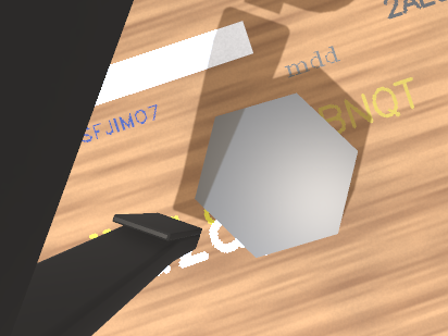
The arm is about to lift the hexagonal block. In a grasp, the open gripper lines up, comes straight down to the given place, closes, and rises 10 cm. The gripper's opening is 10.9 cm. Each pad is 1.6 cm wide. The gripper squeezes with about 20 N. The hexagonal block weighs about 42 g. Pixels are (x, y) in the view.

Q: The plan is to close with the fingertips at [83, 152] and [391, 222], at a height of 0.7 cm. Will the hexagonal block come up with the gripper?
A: Yes
